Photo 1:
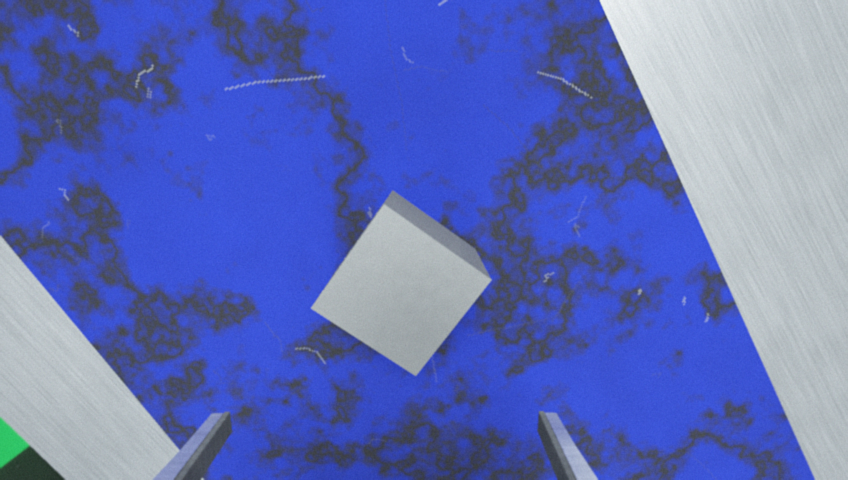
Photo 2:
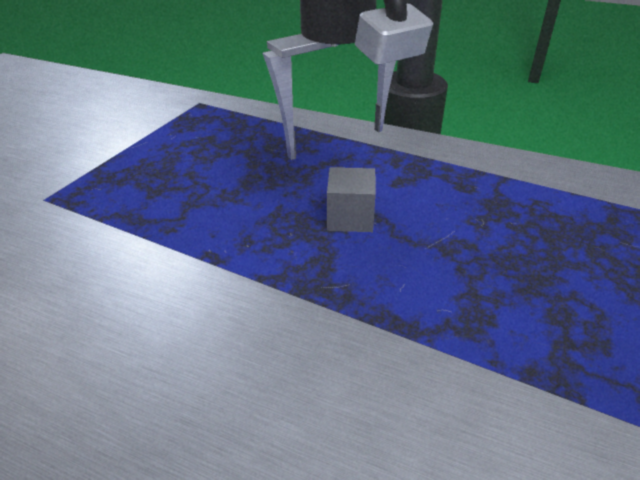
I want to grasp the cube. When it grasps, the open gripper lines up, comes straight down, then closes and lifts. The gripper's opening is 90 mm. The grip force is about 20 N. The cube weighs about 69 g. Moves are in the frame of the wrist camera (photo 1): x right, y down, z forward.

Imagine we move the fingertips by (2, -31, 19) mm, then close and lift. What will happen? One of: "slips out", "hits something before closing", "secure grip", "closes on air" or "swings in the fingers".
secure grip
